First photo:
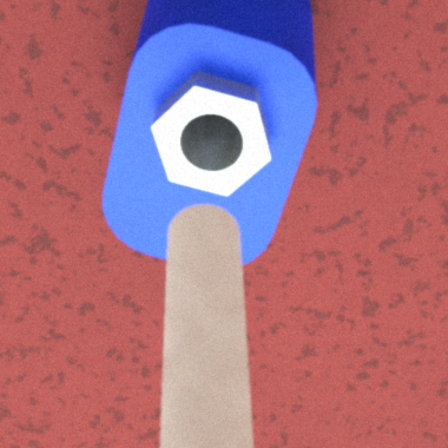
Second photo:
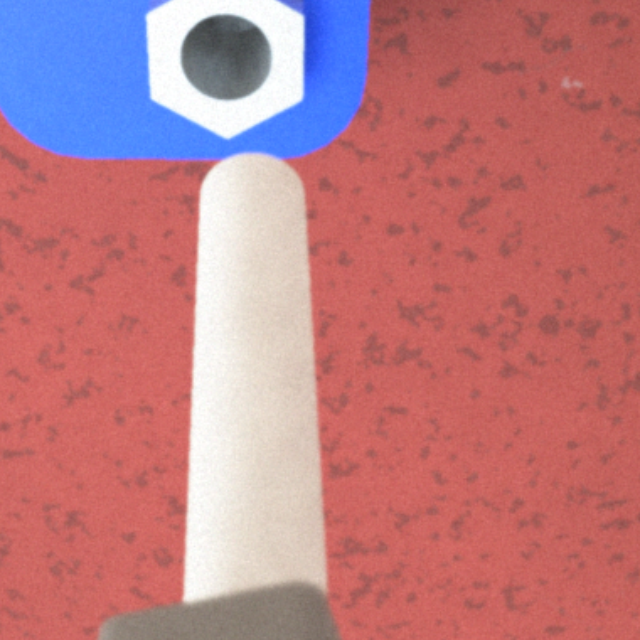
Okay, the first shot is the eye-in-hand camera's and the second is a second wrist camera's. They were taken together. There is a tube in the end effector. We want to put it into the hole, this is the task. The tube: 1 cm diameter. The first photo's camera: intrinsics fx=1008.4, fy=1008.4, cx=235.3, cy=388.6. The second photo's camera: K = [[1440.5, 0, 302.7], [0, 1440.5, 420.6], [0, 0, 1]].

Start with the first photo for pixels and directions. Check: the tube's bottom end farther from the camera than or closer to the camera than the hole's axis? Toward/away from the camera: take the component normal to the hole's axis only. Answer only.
closer
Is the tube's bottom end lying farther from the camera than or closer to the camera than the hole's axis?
closer
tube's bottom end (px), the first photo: (204, 235)
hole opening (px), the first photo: (211, 143)
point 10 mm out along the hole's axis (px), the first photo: (208, 174)
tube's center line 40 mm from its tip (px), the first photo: (206, 439)
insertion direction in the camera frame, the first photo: [0.04, -0.67, 0.75]
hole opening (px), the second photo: (226, 58)
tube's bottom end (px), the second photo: (253, 198)
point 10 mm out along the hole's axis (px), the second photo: (223, 96)
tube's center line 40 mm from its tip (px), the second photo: (255, 490)
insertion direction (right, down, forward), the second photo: [-0.01, -0.62, 0.79]
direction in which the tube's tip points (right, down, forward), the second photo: [-0.03, -0.67, 0.75]
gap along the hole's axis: 32.4 mm
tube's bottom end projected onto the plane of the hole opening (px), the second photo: (256, 56)
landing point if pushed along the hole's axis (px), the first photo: (215, 124)
